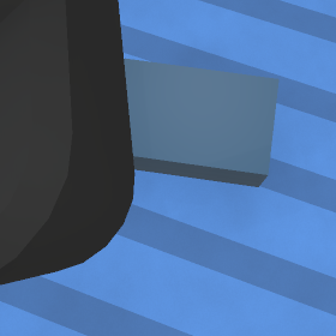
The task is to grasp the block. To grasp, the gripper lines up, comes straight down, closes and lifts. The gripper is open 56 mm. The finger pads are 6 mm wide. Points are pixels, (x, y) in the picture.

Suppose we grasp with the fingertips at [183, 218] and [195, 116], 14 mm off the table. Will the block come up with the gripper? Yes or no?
No
